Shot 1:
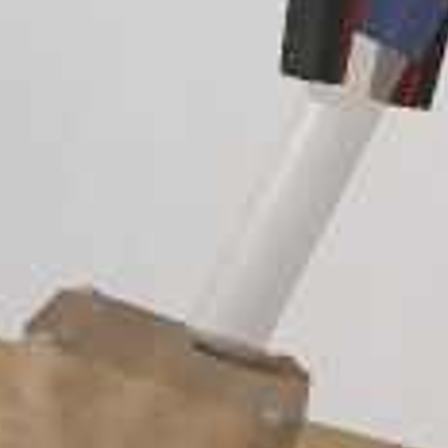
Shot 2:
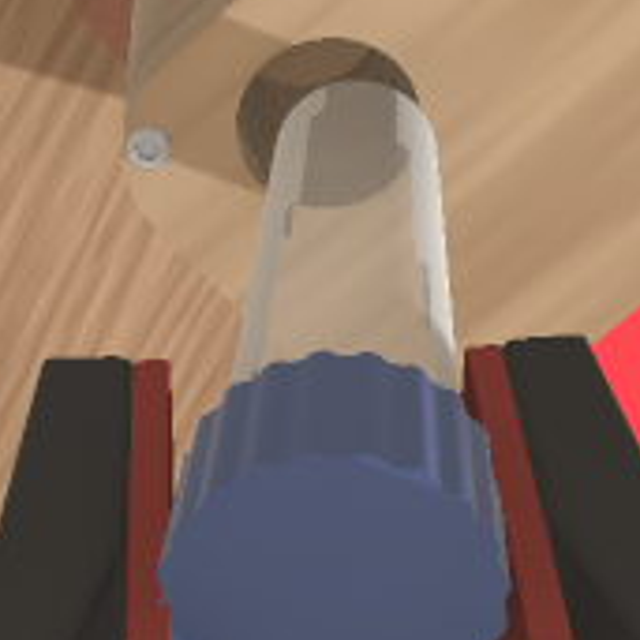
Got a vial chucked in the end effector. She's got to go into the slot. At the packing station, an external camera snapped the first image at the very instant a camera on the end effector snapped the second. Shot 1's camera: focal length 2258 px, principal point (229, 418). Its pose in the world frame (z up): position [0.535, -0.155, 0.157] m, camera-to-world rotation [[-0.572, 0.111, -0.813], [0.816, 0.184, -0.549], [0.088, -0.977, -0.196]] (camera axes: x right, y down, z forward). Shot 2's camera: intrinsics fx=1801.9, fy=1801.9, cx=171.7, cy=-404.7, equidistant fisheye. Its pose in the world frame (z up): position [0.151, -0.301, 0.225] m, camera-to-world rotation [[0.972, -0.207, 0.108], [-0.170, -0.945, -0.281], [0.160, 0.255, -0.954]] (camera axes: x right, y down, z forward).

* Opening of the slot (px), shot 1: (235, 358)
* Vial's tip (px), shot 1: (219, 347)
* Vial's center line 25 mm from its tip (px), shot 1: (276, 233)
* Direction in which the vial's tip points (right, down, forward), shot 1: [-0.44, 0.88, 0.16]
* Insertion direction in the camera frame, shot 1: [-0.33, 0.92, 0.20]
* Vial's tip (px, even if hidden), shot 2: (355, 153)
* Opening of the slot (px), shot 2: (328, 124)
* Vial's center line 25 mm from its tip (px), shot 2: (351, 247)
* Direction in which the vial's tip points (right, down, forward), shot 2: [0.11, -0.01, 0.99]
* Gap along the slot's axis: 1.0 mm
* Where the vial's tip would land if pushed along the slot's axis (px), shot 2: (354, 149)
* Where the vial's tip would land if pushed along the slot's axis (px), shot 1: (217, 351)
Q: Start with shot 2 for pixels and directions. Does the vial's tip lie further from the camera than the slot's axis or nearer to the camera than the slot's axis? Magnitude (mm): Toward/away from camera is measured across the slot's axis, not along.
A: 3.2 mm further
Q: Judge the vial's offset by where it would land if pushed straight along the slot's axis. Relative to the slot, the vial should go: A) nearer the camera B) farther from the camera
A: A
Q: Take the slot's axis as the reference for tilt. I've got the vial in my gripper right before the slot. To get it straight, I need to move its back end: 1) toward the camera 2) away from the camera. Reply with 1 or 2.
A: 2
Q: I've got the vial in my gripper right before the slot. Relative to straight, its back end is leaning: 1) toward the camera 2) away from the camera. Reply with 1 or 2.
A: 1
